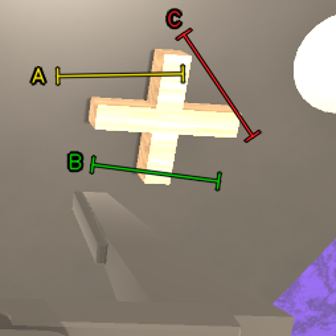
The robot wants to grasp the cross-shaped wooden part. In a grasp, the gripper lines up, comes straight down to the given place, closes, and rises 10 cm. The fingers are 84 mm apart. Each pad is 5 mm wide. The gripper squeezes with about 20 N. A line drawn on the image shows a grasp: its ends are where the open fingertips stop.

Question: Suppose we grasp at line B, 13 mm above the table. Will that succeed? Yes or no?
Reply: Yes
